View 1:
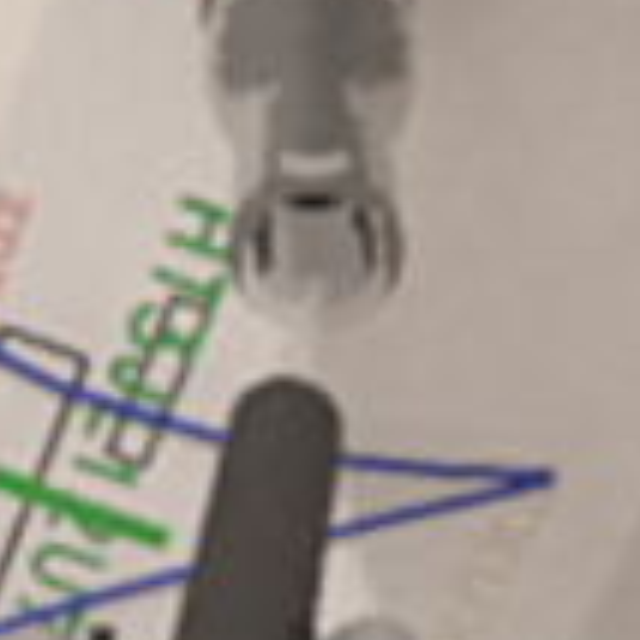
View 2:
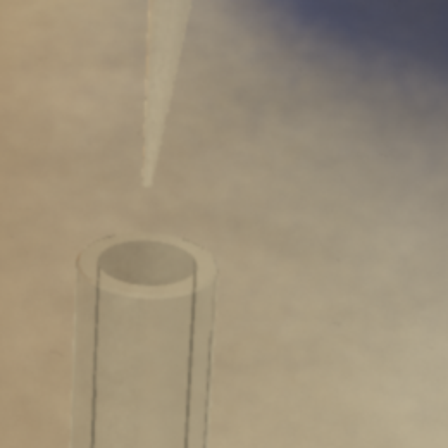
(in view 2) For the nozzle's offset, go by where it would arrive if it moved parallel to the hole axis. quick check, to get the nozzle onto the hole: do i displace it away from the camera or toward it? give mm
away from the camera, 1.3 mm
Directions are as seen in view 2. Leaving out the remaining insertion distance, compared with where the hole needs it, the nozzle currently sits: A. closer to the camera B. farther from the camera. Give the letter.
A
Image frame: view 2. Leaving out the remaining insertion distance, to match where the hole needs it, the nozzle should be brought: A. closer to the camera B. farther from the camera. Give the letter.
B
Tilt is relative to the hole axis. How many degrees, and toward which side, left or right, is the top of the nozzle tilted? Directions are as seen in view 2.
4 degrees, right
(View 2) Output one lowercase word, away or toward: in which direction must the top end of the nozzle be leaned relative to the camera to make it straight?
away
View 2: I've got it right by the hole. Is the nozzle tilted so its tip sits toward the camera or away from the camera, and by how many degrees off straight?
Tip away from the camera, 2°
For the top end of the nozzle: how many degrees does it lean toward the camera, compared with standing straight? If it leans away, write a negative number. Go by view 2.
+2°
